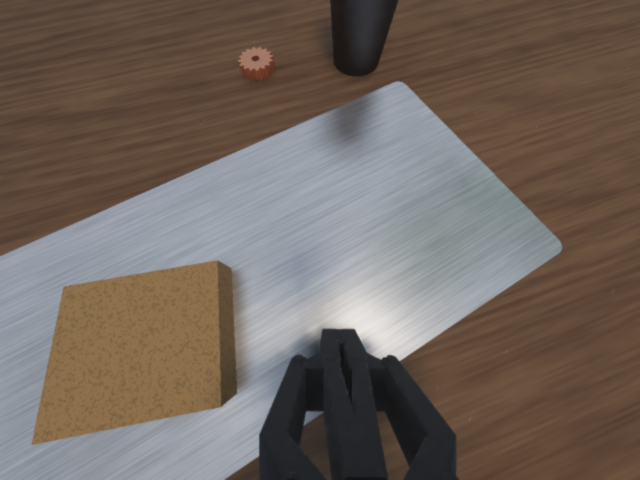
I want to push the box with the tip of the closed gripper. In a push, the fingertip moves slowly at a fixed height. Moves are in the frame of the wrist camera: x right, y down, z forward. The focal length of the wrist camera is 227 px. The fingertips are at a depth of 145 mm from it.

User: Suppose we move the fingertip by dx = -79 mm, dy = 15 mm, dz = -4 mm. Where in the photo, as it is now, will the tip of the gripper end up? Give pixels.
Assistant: (212, 371)

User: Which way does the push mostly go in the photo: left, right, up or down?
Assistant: left

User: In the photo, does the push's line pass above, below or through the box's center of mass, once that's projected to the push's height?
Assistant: Below it

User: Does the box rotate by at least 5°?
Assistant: Yes.
